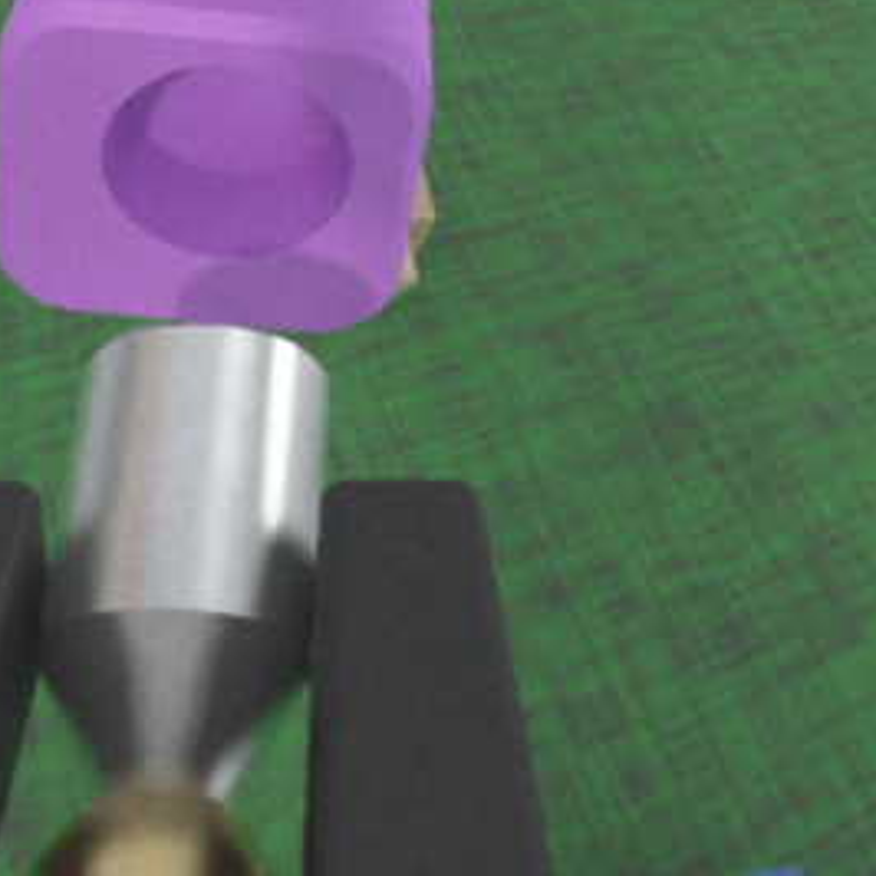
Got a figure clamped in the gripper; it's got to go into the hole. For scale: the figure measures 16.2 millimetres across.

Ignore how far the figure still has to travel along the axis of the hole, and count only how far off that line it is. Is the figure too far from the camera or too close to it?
Too far from the camera, by 3.4 mm.
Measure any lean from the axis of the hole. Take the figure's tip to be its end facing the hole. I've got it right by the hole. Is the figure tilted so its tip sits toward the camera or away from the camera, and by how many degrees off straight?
Tip toward the camera, 13°
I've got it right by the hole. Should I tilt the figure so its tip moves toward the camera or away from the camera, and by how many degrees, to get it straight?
Tip away from the camera, 13°
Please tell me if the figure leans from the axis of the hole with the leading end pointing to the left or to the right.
Left
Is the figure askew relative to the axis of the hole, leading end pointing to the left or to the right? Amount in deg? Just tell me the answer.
2° left
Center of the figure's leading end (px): (208, 378)
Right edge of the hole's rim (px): (352, 179)
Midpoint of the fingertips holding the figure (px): (183, 565)
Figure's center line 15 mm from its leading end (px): (178, 648)
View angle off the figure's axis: 66°
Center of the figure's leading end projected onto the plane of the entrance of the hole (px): (232, 199)
